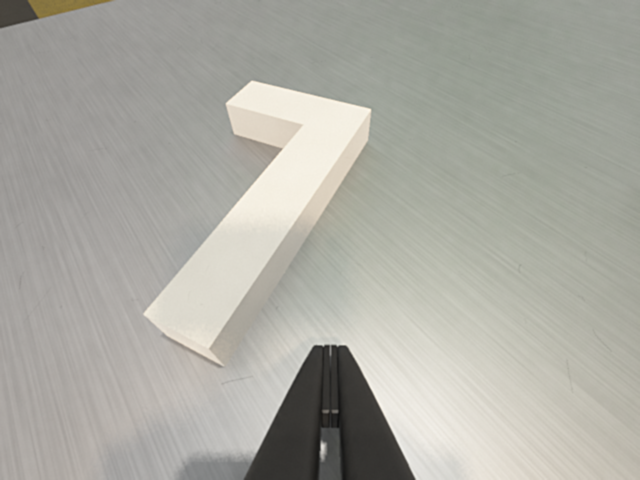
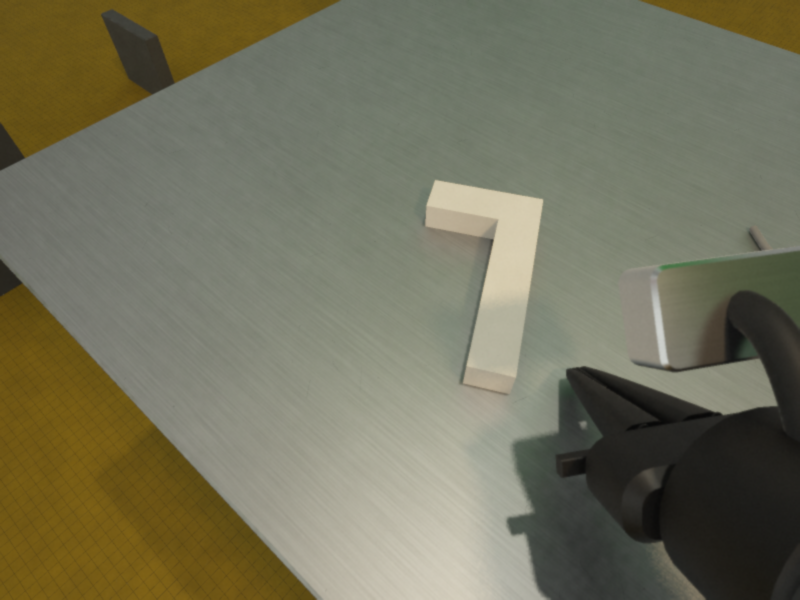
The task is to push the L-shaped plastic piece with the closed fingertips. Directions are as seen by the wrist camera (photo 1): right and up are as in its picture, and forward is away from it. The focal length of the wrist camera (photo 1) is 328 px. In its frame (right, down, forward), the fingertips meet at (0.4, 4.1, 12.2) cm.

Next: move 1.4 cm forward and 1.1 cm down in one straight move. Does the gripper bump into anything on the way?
Yes.

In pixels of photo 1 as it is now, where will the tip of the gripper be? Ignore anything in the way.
(330, 364)

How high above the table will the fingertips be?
-0.8 cm
